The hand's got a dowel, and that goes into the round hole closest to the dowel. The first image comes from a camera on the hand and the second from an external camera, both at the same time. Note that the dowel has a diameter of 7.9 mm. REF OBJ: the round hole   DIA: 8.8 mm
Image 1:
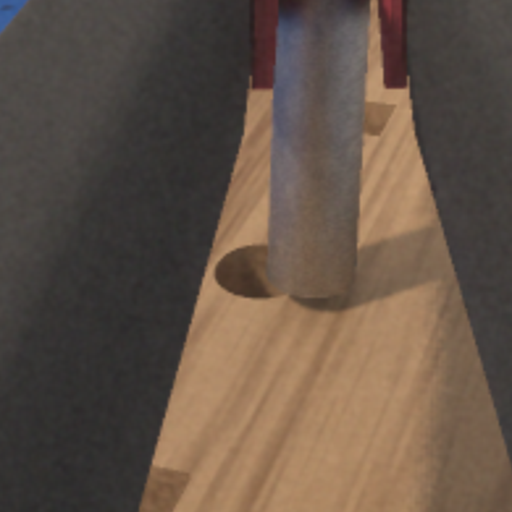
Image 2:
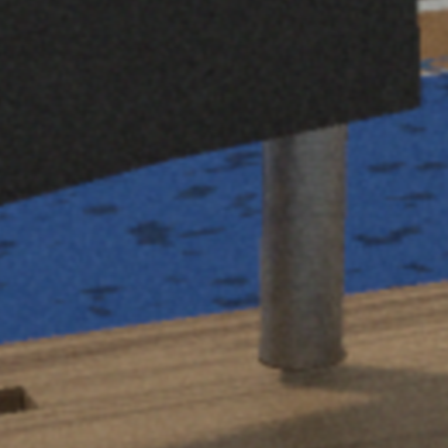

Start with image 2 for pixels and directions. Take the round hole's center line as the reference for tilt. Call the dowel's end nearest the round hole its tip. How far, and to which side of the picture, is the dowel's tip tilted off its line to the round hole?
4° to the left
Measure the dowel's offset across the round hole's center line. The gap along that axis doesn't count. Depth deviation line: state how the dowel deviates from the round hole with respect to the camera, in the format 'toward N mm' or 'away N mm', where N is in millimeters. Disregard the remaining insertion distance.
toward 6 mm
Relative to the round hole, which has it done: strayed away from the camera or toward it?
toward
